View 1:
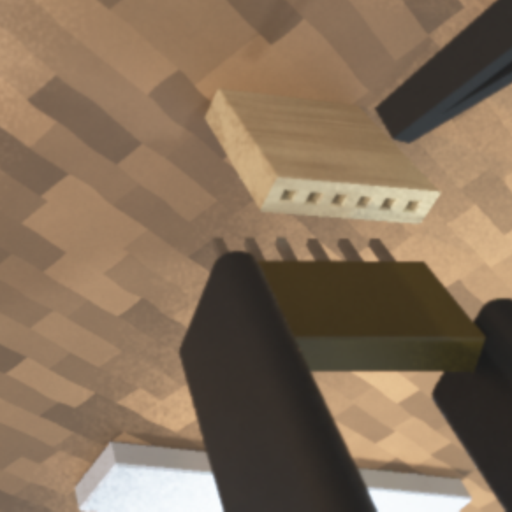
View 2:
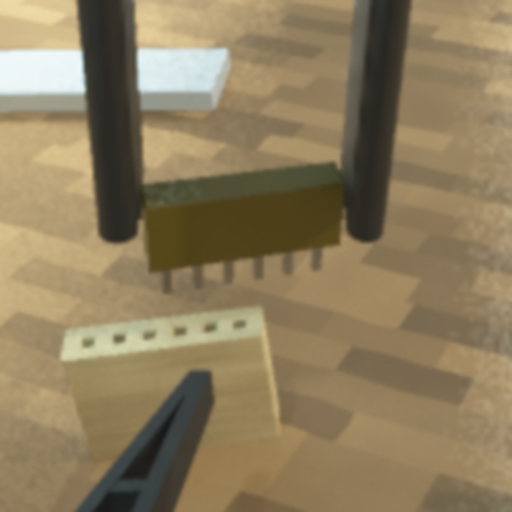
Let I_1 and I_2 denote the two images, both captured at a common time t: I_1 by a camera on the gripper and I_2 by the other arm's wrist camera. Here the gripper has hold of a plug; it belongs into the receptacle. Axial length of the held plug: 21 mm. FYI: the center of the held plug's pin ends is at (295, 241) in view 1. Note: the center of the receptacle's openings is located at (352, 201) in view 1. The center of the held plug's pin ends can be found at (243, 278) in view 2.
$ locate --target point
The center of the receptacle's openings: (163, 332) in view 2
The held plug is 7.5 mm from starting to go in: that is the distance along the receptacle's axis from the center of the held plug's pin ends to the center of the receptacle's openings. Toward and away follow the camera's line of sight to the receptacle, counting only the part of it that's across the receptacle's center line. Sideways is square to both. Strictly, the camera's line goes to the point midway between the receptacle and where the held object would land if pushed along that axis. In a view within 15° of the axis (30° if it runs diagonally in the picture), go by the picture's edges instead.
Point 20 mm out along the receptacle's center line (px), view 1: (430, 302)
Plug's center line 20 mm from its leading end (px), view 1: (357, 347)
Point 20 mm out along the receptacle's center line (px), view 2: (141, 239)
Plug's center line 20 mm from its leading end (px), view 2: (244, 189)
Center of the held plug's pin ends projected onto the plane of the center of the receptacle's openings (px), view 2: (249, 312)
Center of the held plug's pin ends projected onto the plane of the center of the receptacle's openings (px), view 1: (273, 206)

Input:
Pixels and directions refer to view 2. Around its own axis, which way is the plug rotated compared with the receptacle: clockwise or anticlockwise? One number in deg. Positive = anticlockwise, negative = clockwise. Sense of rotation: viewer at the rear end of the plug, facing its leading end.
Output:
12

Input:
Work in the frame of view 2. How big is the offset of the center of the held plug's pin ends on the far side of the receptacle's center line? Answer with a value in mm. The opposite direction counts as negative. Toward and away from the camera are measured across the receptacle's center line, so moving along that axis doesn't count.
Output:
0.3

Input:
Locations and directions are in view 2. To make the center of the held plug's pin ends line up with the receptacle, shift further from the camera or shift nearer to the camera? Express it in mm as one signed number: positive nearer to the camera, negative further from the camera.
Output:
0.3

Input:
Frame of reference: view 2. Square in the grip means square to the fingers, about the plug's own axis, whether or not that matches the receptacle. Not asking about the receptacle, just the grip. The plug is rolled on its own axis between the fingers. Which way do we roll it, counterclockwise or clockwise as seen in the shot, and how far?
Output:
Clockwise, 12°

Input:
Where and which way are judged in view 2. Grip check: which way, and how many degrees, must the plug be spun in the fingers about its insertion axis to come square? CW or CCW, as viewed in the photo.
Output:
CW 12°

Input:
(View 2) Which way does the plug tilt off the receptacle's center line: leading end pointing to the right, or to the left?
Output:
Left

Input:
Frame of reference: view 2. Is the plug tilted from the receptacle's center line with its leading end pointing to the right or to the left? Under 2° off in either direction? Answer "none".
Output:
Left

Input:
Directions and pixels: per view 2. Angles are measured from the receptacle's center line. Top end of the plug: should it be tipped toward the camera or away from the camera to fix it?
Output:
away

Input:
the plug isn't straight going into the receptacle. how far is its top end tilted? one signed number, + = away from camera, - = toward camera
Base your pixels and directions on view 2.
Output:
-7°
